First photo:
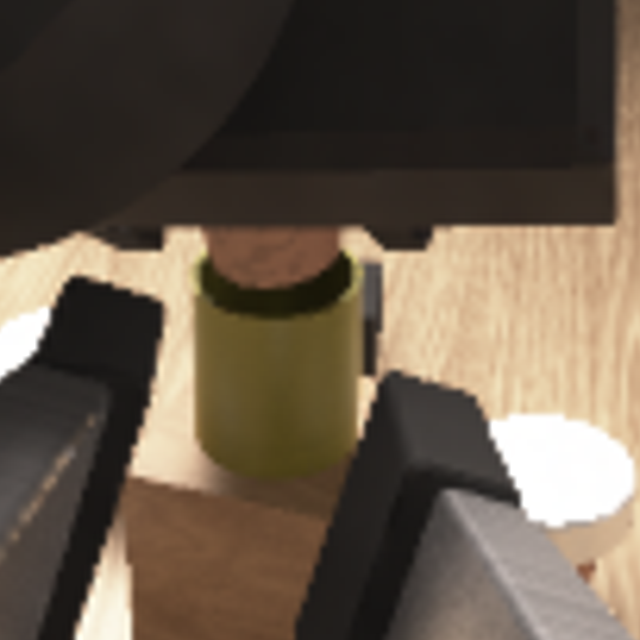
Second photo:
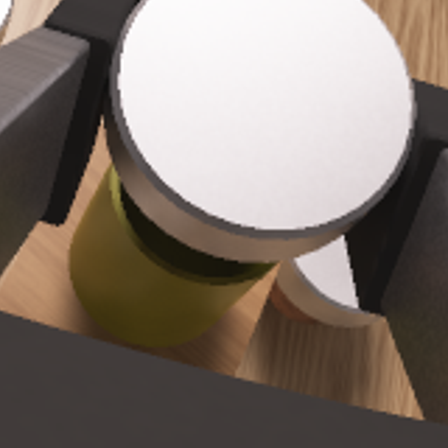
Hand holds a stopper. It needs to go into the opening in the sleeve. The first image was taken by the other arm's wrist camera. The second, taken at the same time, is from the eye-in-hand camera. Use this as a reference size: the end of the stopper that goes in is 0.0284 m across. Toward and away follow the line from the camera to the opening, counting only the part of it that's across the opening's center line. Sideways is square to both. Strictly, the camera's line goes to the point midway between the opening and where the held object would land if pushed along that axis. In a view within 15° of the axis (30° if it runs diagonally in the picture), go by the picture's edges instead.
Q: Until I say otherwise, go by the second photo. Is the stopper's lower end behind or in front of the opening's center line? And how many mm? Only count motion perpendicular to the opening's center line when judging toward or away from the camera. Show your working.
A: The second photo: bottom at (220, 175), opening at (208, 191)
The first photo: bottom at (276, 245), opening at (275, 272)
Let g be the gap along the axis, d the offset away from the second photo's camera, and s the offset to the right in the second photo
s ≈ 0.0 mm
In the second photo it looks 3.1 mm out along the axis: 0.51 g + 0.86 d = 3.1
In the first photo it looks 5.0 mm out along the axis: 0.85 g + 0.45 d - 0.27 s = 5.0
Solving: g = 5.8 mm, d = 0.2 mm
Final answer: 0.2 mm behind

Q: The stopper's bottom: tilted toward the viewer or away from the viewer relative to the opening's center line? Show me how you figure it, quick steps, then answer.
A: Bottom at (220, 175)
30 mm back along its center line: (263, 96)
If it were straight, that would be at (292, 79)
The difference has a component of 29.2 px toward the viewer
At about 6.14 px/mm, that's 29.2 / 6.14 = 4.8 mm
Its tail end leans asin(4.8 / 30) = 9° that way, so its bottom points away from the viewer
Final answer: away

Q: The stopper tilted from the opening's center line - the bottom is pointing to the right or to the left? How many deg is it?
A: 3 degrees right
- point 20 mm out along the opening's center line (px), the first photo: (275, 176)
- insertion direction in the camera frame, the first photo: [0.00, 0.85, 0.52]
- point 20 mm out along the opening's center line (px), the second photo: (250, 134)
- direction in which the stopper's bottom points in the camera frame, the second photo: [-0.24, 0.49, 0.84]
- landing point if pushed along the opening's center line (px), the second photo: (208, 190)
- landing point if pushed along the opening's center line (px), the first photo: (276, 272)
